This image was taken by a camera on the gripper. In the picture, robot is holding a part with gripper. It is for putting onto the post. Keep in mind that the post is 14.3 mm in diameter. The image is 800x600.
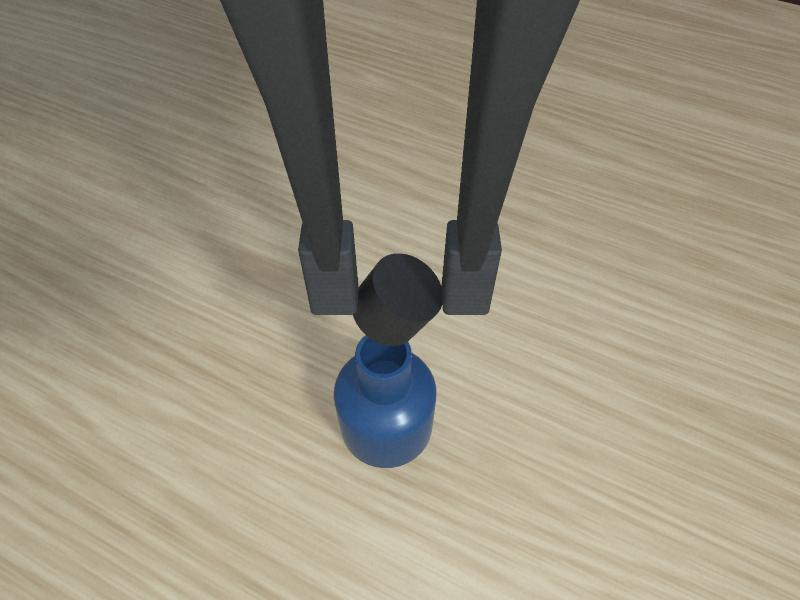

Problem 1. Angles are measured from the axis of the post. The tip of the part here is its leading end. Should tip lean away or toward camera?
toward
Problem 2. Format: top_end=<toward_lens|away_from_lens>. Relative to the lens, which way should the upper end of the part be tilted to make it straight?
top_end=away_from_lens
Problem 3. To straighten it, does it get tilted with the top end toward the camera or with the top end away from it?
Top away
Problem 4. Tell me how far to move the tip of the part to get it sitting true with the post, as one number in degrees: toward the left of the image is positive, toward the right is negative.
-26°
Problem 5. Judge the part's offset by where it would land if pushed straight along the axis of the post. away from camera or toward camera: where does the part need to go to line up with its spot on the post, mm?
toward camera, 5 mm
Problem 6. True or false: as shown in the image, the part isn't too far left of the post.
True
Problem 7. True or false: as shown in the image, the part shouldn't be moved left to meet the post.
False
